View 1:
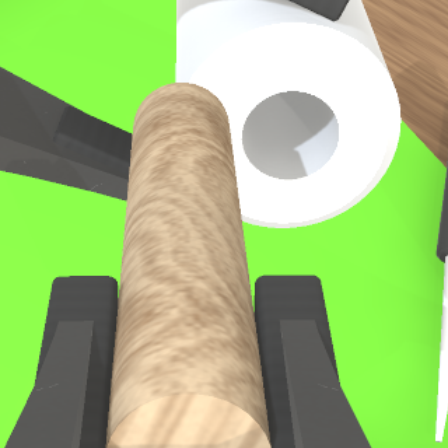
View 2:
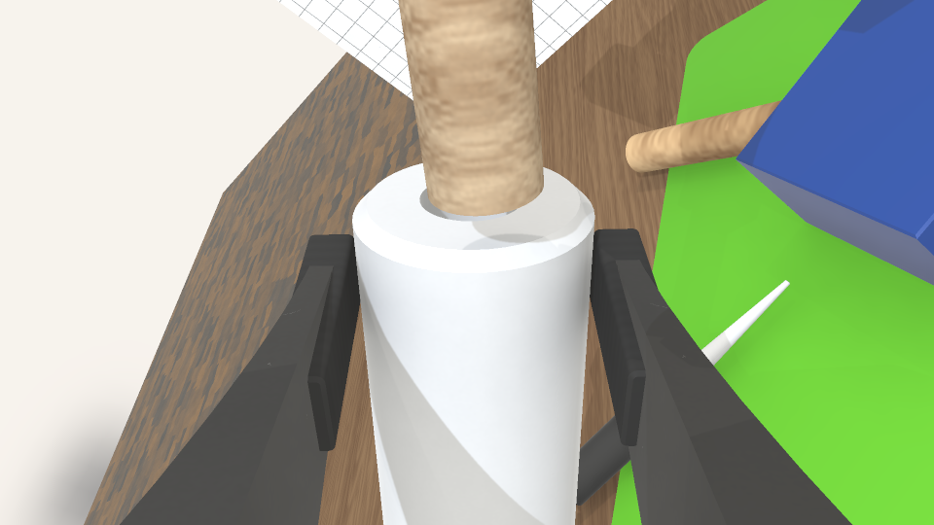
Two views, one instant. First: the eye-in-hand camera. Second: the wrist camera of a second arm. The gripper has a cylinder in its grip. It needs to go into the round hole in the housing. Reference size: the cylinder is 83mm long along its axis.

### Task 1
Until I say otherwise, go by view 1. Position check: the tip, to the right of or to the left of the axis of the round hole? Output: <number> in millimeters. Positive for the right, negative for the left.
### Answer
-16.2

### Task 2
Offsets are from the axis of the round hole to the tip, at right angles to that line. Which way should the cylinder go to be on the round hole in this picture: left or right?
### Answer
right

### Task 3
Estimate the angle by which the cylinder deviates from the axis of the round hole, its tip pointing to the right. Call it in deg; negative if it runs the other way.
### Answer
-1.0

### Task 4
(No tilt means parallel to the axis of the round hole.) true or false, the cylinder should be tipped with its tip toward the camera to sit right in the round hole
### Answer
true

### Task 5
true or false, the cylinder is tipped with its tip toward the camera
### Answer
false

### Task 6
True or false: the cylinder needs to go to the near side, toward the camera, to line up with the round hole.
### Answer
False

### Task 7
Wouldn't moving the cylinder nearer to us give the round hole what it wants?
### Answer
No
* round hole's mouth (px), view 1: (290, 136)
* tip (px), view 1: (181, 128)
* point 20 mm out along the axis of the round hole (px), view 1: (301, 197)
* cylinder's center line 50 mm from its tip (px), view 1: (184, 286)
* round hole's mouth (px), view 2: (471, 197)
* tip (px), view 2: (485, 187)
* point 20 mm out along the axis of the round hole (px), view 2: (468, 60)
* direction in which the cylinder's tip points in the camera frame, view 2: [0.11, 0.84, 0.53]
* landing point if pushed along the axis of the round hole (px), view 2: (486, 258)
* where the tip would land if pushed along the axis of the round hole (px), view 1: (181, 101)
